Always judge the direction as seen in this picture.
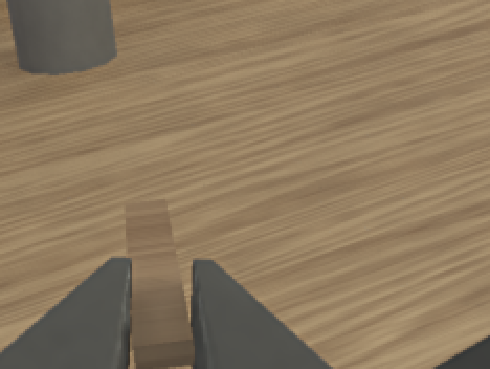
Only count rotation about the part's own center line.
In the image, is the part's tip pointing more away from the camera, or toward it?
away

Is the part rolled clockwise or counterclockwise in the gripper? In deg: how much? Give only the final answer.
counterclockwise, 9 deg
